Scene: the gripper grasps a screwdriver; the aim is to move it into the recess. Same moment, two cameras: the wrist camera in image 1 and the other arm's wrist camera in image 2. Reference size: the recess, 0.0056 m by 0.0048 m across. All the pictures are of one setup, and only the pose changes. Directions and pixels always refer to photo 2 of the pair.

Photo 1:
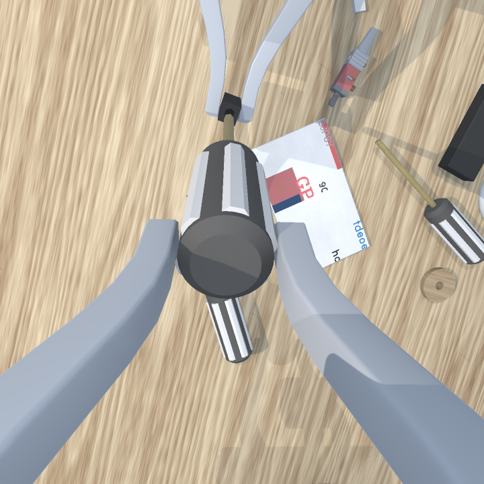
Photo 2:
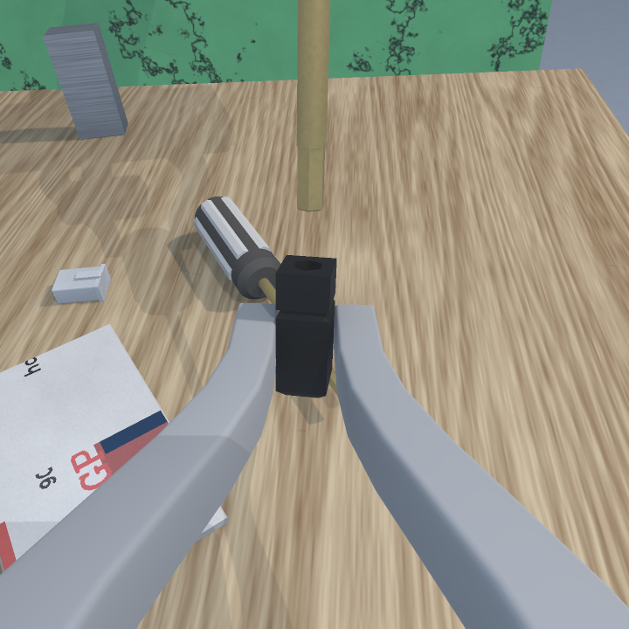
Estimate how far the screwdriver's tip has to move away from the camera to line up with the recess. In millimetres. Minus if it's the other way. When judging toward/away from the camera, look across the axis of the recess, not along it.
0
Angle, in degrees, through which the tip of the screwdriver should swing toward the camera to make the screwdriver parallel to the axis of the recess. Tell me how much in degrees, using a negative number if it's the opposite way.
0.6
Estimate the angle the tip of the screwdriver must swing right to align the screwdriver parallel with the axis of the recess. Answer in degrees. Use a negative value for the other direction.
-0.3
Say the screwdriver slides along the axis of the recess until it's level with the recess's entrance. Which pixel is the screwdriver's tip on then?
[309, 265]
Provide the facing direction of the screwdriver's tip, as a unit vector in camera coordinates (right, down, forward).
[-0.02, 0.91, 0.41]
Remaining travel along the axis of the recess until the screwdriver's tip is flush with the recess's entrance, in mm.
10 mm

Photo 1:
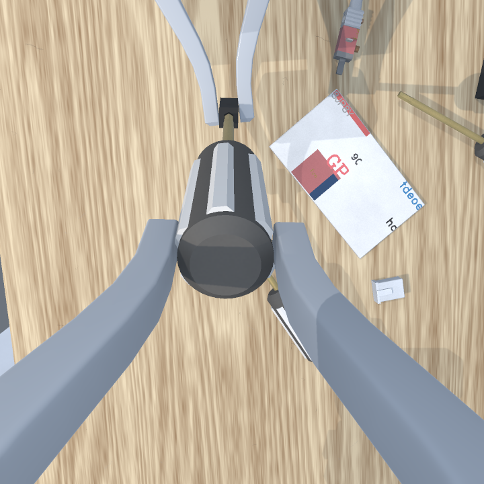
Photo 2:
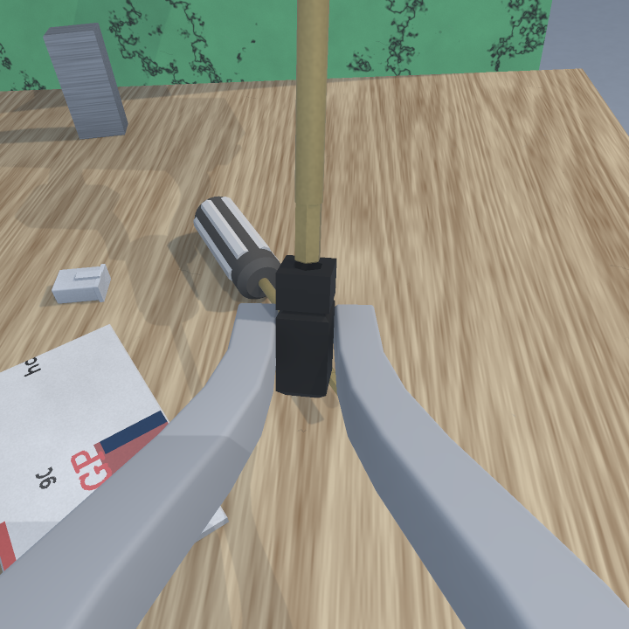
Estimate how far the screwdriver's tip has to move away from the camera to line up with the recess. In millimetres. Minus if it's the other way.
0
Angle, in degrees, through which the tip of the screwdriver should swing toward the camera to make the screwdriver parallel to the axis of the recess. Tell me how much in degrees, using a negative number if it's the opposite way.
0.0
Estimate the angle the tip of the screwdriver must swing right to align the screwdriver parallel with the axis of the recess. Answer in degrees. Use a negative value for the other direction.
0.0
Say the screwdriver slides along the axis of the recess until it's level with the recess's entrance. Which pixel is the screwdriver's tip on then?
[307, 265]
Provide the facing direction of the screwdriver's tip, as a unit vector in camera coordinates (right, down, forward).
[-0.03, 0.91, 0.40]
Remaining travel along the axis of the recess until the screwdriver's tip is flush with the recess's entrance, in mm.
1 mm

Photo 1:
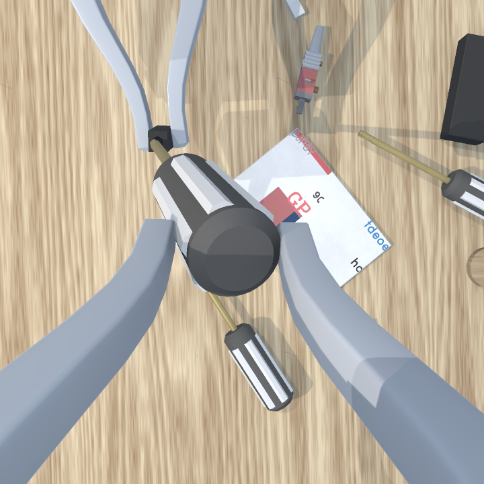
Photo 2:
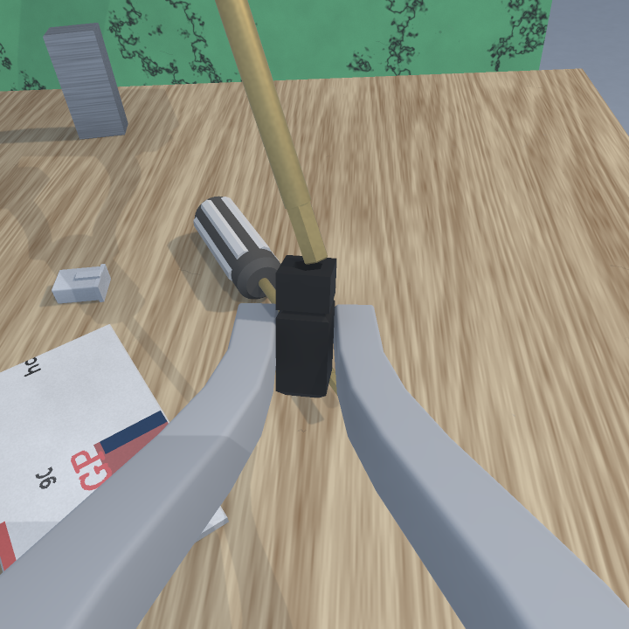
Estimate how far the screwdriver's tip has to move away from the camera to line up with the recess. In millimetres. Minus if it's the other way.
-1
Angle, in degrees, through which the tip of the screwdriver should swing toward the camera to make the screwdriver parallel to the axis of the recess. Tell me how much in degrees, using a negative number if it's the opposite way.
-4.3
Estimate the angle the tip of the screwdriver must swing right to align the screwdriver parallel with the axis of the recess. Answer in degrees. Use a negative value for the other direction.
-19.3
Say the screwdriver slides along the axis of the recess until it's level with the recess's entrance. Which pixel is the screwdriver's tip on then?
[316, 264]
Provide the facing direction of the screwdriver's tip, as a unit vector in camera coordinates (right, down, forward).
[0.31, 0.90, 0.32]
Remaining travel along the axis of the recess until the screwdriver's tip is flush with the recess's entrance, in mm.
1 mm
